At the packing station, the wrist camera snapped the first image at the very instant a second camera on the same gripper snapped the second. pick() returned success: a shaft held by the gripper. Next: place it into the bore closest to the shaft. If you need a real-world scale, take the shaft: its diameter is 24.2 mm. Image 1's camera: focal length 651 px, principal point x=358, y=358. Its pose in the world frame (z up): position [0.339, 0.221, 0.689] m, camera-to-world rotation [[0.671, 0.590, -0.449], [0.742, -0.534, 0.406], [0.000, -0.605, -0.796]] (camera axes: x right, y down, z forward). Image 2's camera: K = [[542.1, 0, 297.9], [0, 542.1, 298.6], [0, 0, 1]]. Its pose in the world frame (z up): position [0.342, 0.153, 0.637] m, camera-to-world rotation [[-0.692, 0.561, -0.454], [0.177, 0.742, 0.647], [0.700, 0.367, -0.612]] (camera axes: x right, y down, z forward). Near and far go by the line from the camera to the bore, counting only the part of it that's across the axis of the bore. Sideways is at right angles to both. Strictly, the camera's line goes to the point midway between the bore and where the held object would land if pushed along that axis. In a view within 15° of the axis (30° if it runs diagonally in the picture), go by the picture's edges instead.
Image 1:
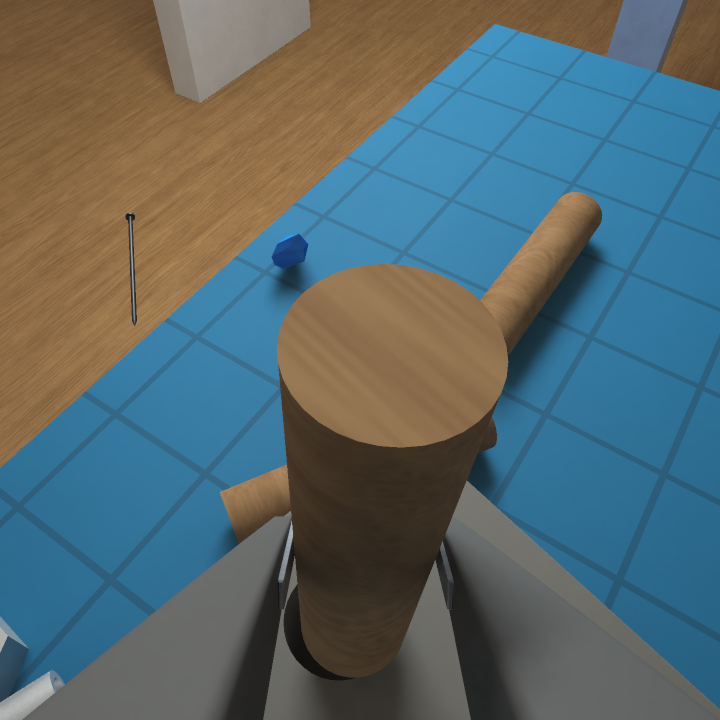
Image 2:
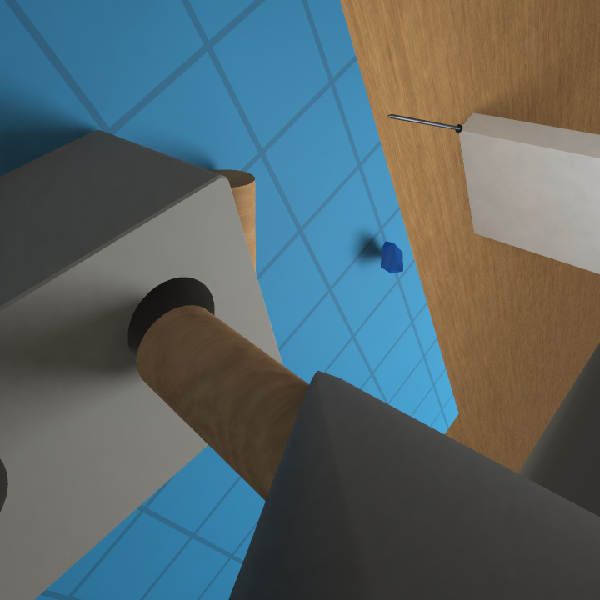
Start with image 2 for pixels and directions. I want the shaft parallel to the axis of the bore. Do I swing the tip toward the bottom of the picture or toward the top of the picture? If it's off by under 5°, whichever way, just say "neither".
neither

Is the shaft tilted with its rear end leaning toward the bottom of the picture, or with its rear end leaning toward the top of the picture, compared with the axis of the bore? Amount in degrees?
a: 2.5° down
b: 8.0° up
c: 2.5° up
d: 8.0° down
a

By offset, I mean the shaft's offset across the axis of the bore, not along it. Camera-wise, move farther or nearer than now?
Farther

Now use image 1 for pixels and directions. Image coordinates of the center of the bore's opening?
x=340, y=618

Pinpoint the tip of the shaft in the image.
x=353, y=620

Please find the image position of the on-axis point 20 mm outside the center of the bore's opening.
x=337, y=592

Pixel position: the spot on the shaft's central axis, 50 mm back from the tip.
x=365, y=537

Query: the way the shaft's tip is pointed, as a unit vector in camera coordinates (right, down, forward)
[-0.05, 0.60, 0.80]

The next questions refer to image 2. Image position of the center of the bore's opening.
x=173, y=324

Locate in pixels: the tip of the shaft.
x=179, y=347

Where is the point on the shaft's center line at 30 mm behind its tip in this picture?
x=251, y=408

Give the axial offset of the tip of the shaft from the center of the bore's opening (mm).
7.7 mm

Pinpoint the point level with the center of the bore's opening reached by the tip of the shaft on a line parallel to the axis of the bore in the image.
x=162, y=335

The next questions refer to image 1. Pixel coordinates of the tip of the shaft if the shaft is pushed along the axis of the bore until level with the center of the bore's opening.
x=353, y=629

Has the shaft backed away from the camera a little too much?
No

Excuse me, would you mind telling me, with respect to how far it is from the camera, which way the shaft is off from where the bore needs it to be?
Too near the camera
